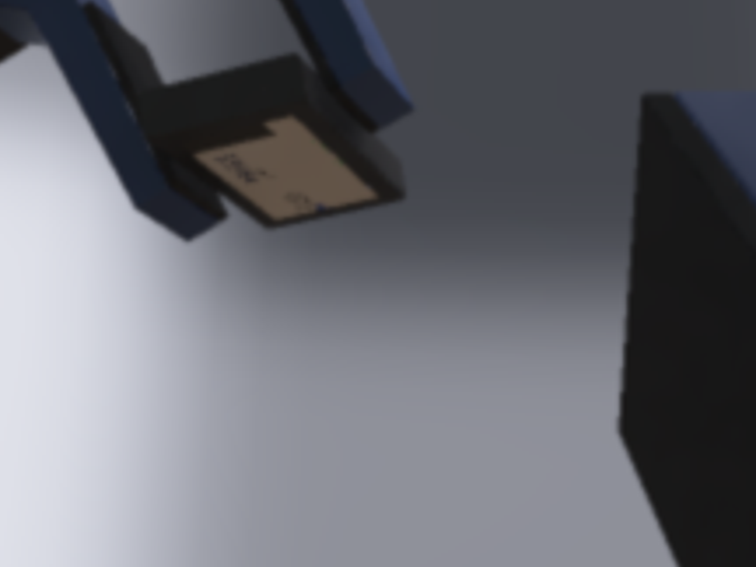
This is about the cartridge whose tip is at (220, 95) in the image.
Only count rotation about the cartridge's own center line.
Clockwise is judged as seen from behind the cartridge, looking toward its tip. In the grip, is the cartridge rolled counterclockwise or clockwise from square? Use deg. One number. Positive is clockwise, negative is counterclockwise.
-18
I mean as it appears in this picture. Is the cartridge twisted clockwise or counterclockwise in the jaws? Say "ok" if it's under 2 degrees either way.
Clockwise
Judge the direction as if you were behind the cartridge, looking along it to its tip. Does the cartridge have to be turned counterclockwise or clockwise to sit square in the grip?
Clockwise
